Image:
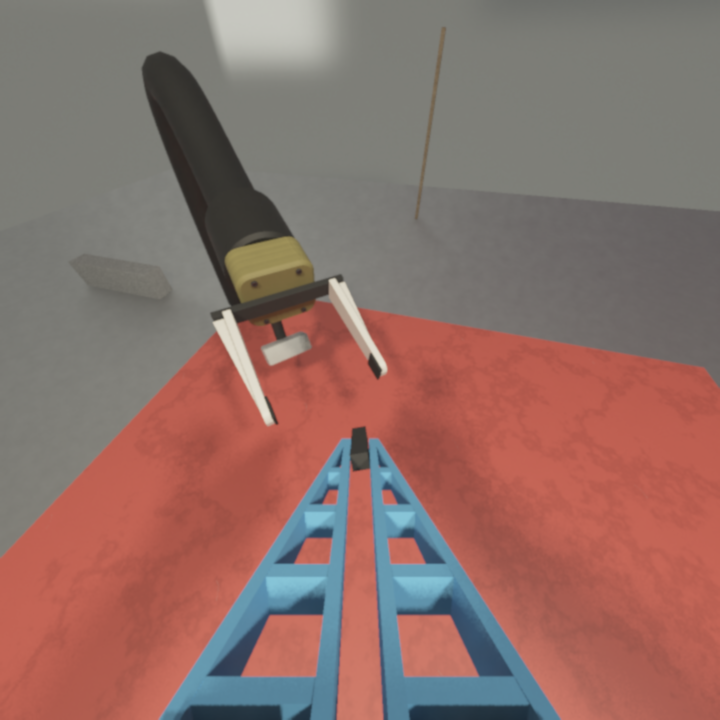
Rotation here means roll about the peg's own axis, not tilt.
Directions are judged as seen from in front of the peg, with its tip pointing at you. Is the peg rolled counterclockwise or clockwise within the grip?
clockwise
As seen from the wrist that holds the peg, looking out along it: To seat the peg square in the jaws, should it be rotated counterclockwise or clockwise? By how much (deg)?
clockwise, 10 degrees
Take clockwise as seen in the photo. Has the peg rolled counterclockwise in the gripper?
yes
